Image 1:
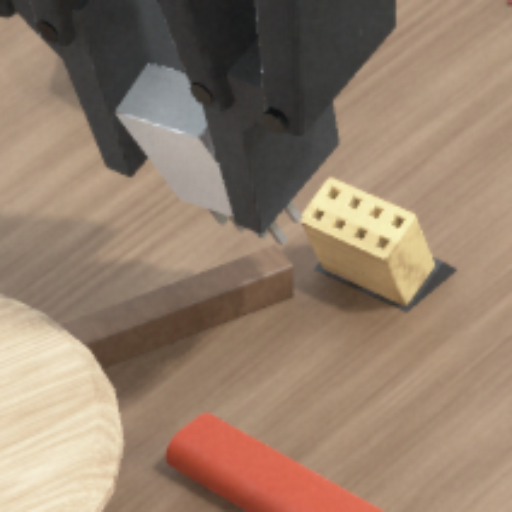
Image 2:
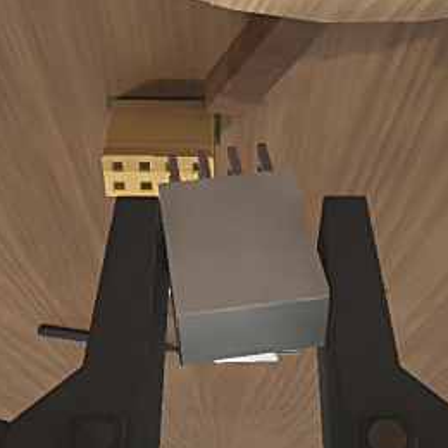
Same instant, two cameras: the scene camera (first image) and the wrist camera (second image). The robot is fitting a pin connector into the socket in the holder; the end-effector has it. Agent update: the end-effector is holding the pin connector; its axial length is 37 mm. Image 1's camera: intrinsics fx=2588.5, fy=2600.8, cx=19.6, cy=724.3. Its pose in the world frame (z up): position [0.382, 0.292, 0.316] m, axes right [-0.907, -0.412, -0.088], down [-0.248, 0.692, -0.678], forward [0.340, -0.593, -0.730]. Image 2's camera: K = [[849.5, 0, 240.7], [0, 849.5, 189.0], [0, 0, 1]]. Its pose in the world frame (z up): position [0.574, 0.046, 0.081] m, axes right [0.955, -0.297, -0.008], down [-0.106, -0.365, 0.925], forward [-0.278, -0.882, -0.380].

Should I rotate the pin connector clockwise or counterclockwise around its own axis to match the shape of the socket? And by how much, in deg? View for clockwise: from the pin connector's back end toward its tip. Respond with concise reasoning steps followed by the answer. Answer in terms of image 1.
Across its tip, its midline runs from (250, 234) to (269, 206)
Matched to the socket, that would run from (250, 234) to (270, 206)
So it's rolled about 1° counterclockwise
Answer: Clockwise, 1°
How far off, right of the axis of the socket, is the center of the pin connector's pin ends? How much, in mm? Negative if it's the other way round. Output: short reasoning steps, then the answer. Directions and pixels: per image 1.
Tip at (260, 220), socket at (357, 217)
Gap along the axis ≈ 9.3 mm
Pushed straight in, it lands at (273, 247)
Its miss has a component of 87.9 px left
Scale that way ≈ 5.36 px/mm
Offset = 87.9 / 5.36 = 16.4 mm
Answer: -16.4
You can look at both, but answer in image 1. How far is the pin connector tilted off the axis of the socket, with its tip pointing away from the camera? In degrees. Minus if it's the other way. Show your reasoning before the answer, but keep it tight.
If it were straight, the pin connector would be seen about 38° from end-on
It's seen about 45° from end-on
Its back end leans 45 - 38 = 7° away from the camera, so its tip points toward the camera
Answer: -7
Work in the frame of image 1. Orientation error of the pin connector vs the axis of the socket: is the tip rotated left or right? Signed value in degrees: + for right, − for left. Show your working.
Tip at (260, 220)
30 mm back along its center line: (190, 123)
If it were straight, that would be at (213, 126)
The difference has a component of 20.0 px left
At about 5.69 px/mm, that's 20.0 / 5.69 = 3.5 mm
Its back end leans asin(3.5 / 30) = 7° that way, so its tip points right
Answer: 7
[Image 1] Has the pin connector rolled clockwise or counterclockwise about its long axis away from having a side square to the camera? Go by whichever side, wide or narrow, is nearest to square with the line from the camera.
Counterclockwise
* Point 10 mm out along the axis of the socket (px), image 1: (343, 187)
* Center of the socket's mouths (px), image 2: (158, 177)
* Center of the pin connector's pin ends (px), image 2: (216, 162)
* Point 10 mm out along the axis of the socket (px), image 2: (154, 215)
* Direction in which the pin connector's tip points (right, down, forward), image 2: [-0.16, -0.66, 0.73]
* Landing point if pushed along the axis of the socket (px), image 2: (217, 128)
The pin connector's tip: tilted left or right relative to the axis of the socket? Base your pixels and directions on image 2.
Left
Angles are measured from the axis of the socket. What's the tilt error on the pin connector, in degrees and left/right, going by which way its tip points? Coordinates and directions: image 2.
9° left
